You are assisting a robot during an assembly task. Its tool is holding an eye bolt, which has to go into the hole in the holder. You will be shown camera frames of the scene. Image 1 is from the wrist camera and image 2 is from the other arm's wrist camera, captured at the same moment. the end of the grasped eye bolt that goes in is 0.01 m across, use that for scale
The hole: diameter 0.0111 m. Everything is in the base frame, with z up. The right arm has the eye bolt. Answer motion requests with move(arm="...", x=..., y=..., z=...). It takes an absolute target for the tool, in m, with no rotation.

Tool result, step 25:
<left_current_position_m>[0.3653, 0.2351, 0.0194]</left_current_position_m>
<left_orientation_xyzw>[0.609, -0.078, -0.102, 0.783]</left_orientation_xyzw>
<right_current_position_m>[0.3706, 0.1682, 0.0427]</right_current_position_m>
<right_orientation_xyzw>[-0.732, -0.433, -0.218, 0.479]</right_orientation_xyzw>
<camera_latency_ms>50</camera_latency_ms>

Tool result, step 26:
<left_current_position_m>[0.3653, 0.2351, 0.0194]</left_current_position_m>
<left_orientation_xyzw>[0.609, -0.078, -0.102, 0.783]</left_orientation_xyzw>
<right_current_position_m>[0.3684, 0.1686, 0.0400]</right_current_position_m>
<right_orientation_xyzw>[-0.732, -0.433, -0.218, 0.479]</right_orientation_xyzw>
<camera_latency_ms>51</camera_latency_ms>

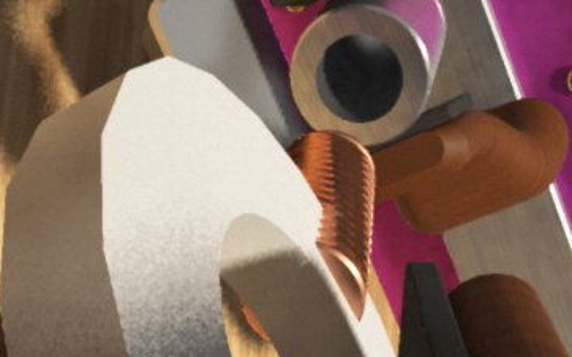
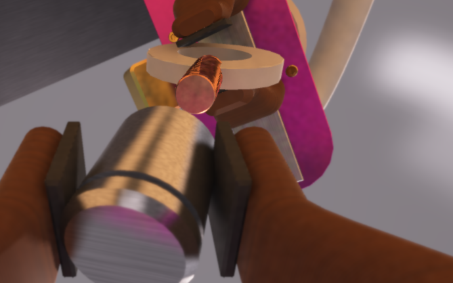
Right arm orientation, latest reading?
[-0.732, -0.433, -0.218, 0.479]
